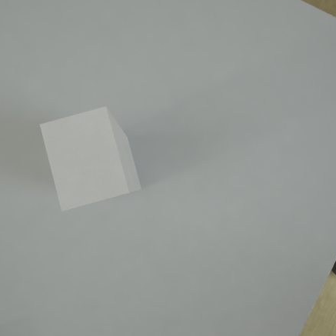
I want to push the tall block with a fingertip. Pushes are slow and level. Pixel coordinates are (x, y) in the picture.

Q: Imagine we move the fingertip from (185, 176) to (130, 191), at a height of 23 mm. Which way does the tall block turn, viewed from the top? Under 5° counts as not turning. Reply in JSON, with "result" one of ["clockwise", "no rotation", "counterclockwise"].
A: {"result": "clockwise"}
